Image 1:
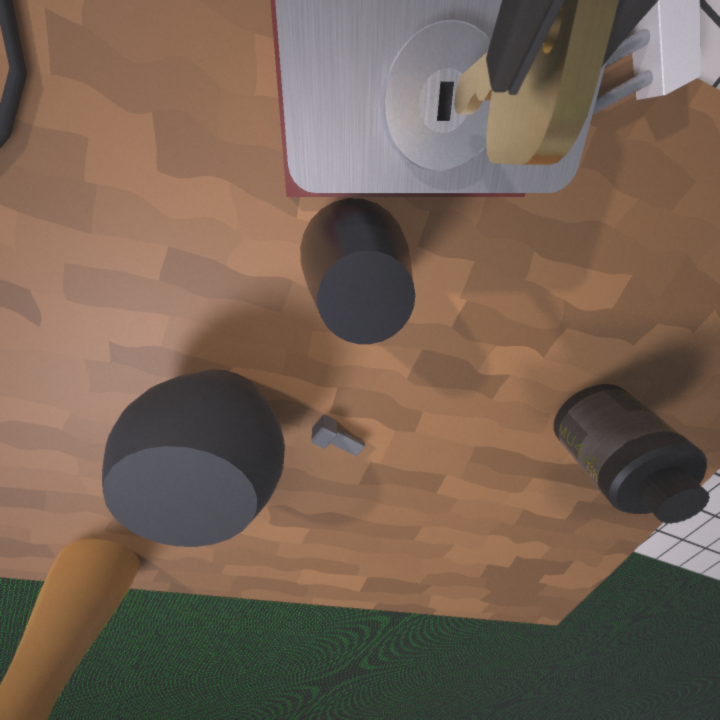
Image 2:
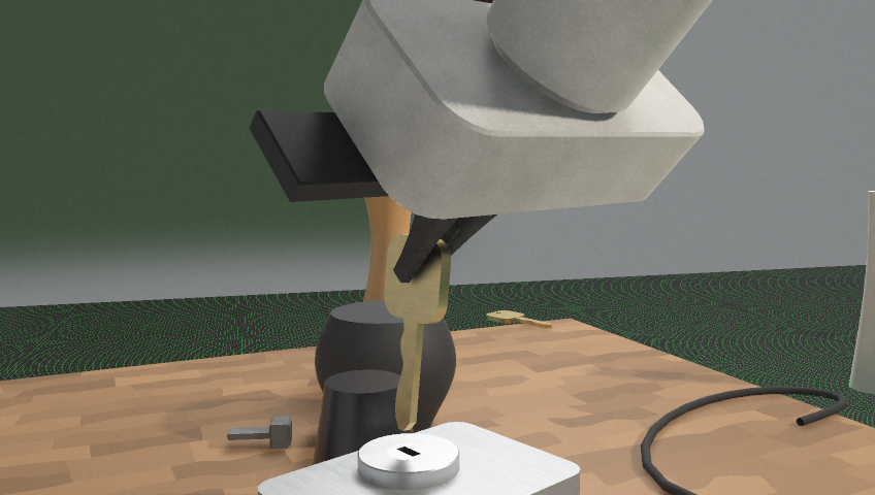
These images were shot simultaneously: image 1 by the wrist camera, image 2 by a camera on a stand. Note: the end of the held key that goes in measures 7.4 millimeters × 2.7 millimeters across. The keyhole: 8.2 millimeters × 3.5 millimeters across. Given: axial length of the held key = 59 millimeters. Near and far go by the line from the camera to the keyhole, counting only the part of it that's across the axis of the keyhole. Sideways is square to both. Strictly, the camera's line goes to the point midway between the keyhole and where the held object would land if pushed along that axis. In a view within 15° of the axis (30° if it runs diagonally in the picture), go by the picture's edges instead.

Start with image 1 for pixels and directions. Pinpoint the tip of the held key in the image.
[460, 98]
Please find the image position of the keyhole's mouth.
[445, 101]
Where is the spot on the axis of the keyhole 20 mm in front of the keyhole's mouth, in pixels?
[473, 89]
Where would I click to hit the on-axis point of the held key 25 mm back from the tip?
[491, 79]
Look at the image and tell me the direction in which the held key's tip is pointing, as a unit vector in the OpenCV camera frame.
[0.02, -0.48, 0.88]
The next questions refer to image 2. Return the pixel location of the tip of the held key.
[404, 429]
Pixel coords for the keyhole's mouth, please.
[408, 451]
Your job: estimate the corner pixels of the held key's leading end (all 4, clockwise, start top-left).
[398, 428], [405, 427], [410, 429], [403, 430]
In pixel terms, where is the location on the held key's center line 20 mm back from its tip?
[409, 364]
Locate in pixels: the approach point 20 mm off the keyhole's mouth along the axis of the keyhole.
[407, 388]
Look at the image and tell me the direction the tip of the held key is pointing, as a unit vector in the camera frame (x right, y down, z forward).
[-0.08, 0.99, 0.06]
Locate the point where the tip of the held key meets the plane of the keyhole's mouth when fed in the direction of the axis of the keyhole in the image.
[404, 452]
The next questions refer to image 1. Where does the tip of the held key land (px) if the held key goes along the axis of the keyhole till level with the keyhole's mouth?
[450, 102]
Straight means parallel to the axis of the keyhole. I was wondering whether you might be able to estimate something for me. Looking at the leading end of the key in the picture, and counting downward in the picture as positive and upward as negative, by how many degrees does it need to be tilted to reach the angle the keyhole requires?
-2°
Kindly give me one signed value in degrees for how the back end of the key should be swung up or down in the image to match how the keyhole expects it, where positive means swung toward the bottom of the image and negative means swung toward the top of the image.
+2°
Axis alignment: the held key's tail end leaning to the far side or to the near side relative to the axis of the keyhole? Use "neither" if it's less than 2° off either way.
near side
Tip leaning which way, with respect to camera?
Away from the camera.
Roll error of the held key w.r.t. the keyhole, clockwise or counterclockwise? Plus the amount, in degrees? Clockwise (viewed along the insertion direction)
0°
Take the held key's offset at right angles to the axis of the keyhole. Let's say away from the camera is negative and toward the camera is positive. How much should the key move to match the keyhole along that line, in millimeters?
+1.3 mm
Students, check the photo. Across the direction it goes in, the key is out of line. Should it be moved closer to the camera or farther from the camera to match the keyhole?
Closer
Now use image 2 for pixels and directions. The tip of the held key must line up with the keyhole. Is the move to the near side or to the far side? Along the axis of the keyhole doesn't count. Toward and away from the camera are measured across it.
far side
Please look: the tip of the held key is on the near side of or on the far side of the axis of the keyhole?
near side
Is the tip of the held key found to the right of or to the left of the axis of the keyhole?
left
